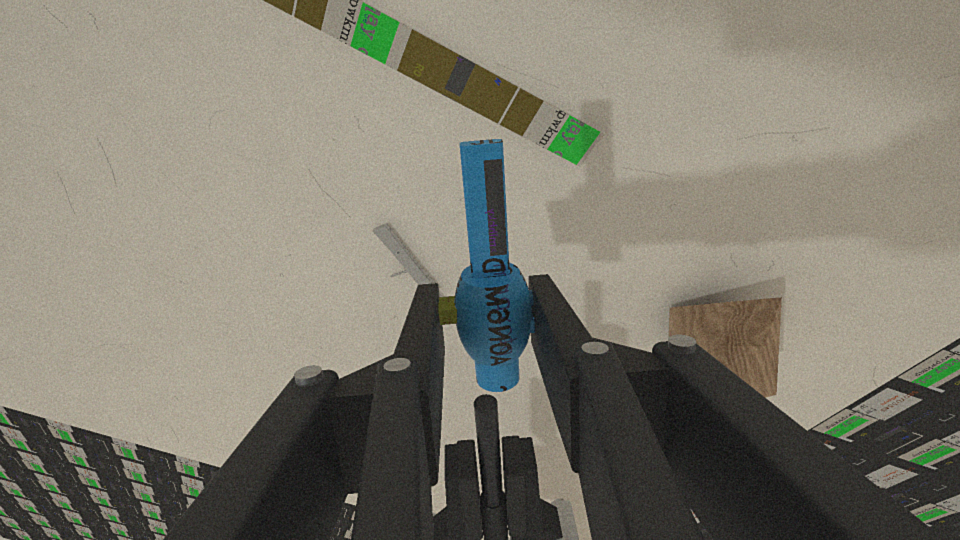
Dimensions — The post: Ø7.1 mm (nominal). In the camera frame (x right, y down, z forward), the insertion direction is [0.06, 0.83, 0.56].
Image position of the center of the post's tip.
(485, 403)

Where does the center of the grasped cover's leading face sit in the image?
(497, 378)

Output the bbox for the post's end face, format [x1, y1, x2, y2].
[473, 394, 497, 412]

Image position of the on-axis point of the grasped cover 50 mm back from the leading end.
(485, 207)

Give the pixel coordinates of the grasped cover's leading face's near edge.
(499, 392)

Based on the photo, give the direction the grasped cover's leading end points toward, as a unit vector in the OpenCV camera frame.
[0.07, 0.89, 0.45]

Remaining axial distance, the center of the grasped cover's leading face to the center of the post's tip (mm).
11.8 mm

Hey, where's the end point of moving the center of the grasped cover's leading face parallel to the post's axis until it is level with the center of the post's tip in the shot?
(499, 407)

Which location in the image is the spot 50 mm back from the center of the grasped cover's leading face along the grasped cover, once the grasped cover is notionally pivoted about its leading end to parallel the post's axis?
(489, 218)

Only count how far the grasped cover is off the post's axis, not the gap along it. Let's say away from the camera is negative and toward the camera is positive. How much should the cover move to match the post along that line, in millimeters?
-1.8 mm

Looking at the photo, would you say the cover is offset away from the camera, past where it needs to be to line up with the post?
No

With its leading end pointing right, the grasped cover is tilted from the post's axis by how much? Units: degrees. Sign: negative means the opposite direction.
1

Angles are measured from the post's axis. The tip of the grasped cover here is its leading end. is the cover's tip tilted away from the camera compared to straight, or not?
no

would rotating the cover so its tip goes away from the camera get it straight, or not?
yes

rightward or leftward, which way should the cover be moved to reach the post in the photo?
leftward

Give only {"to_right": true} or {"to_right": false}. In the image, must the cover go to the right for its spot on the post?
{"to_right": false}

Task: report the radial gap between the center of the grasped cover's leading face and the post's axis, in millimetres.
4.4 mm
